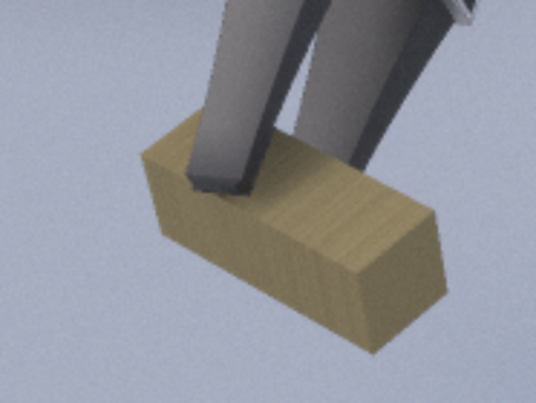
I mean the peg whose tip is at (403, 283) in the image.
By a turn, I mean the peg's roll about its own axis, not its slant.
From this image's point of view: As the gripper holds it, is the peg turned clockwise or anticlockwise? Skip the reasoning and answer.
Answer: Clockwise
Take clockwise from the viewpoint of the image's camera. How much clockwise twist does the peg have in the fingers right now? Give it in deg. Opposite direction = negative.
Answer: 21
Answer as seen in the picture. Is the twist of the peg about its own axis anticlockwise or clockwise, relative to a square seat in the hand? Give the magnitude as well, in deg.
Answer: 21° clockwise
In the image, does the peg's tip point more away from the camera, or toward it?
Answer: Toward
